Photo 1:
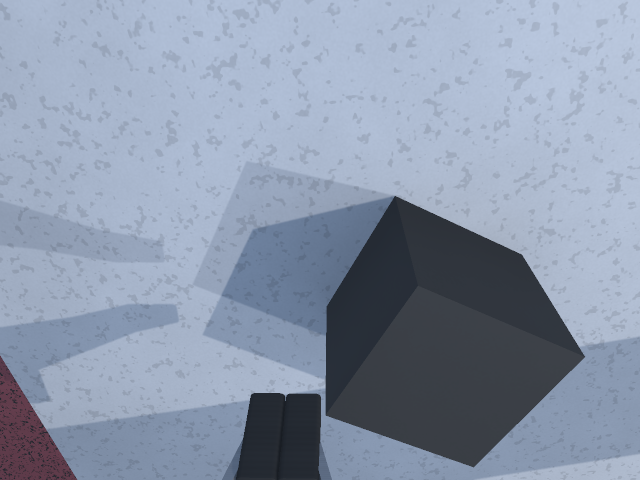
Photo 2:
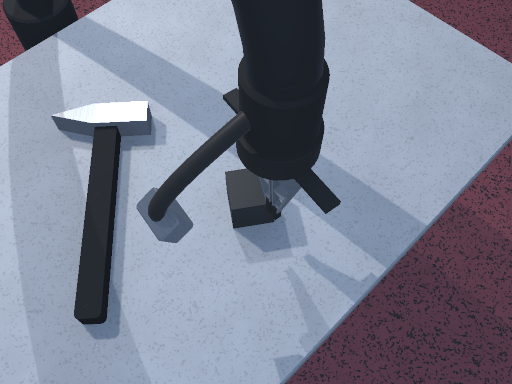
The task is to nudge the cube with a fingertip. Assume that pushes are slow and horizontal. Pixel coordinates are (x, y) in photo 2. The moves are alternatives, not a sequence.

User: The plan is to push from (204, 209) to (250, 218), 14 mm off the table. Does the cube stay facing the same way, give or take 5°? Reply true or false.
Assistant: false

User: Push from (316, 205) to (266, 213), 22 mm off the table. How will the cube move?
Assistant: It slides, and turns clockwise by about 20° (seen from above).

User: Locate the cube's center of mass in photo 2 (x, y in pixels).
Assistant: (250, 197)

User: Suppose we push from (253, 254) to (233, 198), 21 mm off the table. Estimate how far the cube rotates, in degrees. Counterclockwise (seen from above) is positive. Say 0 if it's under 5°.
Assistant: -50

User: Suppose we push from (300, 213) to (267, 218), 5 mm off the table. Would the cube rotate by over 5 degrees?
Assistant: Yes

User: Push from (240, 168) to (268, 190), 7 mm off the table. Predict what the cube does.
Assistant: It slides, and turns clockwise by about 35° (seen from above).

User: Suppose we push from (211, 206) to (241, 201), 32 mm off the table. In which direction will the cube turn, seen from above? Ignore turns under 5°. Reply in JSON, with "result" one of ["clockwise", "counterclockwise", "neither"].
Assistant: {"result": "counterclockwise"}

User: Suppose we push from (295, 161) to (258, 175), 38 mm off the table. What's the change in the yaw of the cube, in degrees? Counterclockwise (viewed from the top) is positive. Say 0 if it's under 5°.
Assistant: 16

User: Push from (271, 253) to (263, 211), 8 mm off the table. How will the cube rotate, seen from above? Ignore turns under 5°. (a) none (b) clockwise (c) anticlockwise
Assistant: c

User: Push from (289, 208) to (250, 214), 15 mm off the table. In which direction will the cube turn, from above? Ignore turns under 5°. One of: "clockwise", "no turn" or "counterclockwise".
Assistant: clockwise
